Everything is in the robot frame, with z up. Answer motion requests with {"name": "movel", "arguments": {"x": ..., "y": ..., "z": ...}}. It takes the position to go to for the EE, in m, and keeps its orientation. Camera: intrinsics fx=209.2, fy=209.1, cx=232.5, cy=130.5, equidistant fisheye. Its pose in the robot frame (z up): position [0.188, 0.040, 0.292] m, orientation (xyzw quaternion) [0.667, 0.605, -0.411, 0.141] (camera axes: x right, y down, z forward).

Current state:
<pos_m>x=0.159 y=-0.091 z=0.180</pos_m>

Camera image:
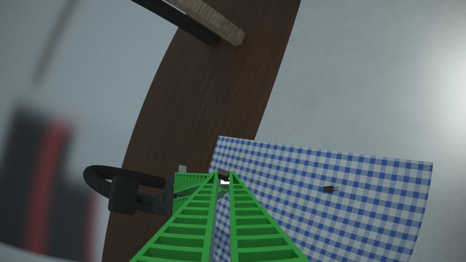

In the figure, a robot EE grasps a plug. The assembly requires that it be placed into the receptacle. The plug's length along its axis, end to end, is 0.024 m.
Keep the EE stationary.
{"name": "movel", "arguments": {"x": 0.159, "y": -0.091, "z": 0.180}}
